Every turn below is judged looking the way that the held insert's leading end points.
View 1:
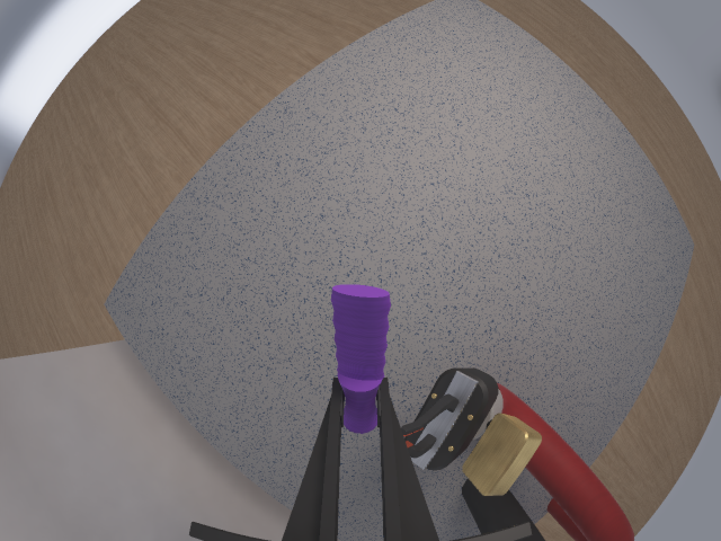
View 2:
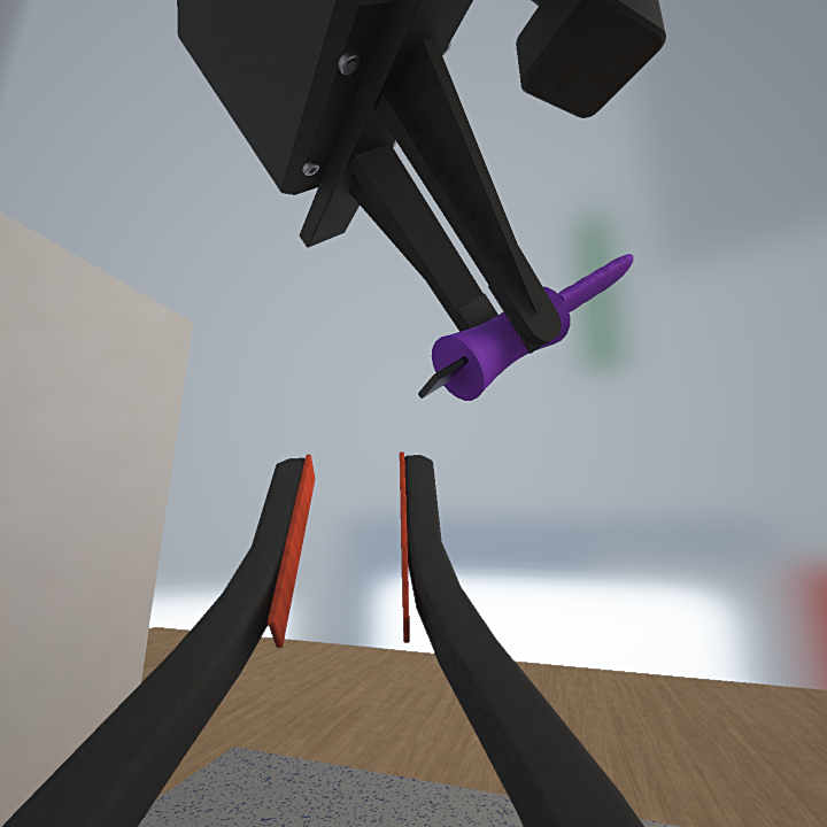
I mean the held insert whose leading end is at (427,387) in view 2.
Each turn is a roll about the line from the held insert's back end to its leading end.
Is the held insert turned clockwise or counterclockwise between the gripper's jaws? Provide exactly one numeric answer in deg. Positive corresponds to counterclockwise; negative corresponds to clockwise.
-11

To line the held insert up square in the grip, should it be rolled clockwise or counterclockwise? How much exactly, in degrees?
11° counterclockwise
